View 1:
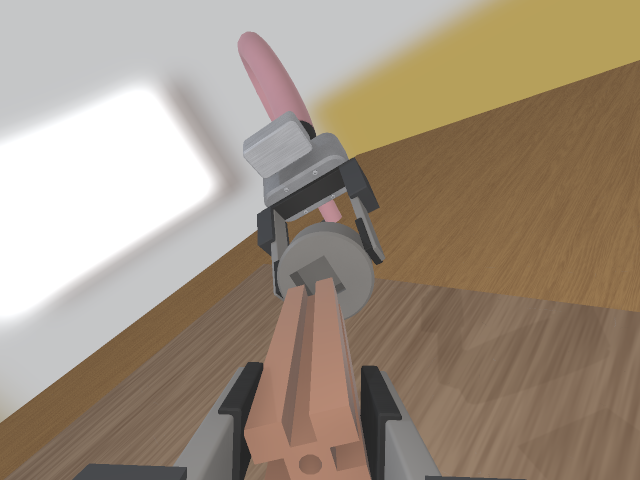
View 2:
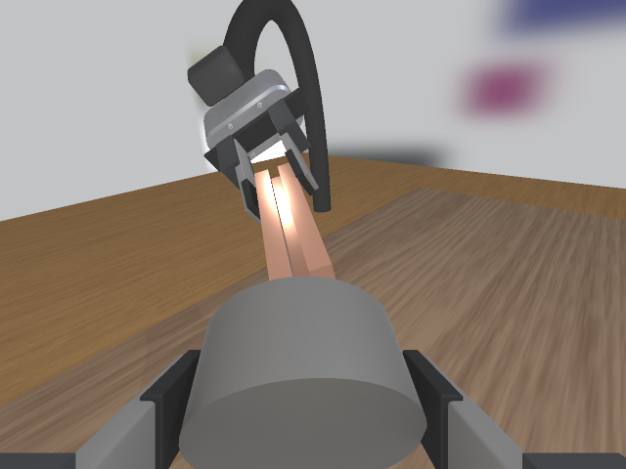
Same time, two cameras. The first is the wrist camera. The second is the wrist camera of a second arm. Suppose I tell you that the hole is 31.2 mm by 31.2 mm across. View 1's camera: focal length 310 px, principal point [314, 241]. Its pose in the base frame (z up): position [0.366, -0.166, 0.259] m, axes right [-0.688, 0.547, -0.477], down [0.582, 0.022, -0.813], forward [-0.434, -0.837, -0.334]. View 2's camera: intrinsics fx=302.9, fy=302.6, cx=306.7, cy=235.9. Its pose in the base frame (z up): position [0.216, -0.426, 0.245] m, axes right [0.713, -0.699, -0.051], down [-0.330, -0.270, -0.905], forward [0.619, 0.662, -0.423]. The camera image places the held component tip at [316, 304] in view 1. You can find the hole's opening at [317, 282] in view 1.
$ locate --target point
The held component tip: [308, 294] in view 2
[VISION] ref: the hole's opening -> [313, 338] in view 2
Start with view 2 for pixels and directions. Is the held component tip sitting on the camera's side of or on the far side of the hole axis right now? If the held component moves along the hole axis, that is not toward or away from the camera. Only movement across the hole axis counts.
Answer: far side

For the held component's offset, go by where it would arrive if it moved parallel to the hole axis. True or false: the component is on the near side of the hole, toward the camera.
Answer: False

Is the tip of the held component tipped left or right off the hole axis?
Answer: right

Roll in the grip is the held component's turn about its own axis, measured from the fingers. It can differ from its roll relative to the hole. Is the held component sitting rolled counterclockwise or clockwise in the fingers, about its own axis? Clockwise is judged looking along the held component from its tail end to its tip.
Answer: counterclockwise

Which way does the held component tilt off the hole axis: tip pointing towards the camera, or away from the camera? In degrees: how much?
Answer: away, 2°

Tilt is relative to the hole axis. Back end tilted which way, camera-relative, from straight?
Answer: Toward the camera.

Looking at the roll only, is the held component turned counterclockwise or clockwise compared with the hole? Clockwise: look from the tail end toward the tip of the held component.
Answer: clockwise
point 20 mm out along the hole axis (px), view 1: [314, 293]
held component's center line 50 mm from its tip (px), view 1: [314, 340]
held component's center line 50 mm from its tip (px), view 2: [292, 235]
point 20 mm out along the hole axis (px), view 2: [309, 301]
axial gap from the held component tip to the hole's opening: 29 mm
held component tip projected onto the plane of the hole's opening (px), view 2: [313, 344]
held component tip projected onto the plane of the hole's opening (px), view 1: [320, 286]
